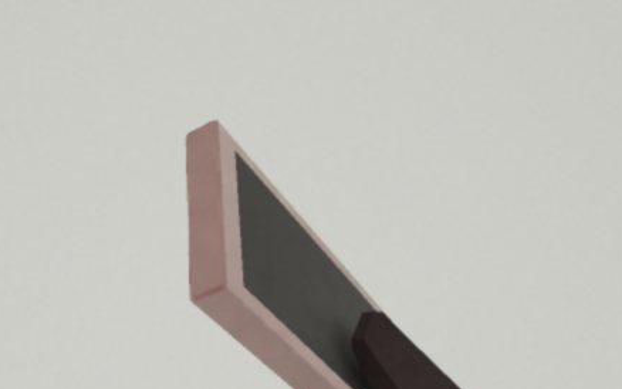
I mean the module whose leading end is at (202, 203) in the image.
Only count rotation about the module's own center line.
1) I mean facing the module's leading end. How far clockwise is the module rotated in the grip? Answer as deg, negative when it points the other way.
-18
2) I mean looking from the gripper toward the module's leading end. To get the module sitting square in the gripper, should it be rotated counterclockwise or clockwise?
Counterclockwise
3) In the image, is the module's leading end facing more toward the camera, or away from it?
Toward
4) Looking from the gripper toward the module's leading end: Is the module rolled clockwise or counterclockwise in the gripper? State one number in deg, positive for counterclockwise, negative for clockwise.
-18
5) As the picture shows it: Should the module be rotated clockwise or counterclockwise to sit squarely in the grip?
Clockwise
